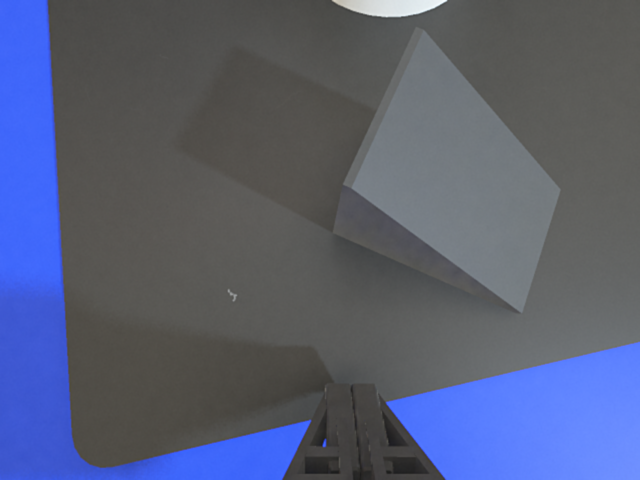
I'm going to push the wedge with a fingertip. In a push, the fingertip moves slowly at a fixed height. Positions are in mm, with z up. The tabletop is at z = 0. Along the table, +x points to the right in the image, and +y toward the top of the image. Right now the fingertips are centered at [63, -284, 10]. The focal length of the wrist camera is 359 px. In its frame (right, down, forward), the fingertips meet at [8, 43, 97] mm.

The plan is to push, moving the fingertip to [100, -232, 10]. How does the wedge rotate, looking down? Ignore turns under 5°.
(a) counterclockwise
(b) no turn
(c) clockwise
a

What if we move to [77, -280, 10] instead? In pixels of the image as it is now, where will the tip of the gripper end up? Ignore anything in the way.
[400, 384]

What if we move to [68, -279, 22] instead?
[375, 384]
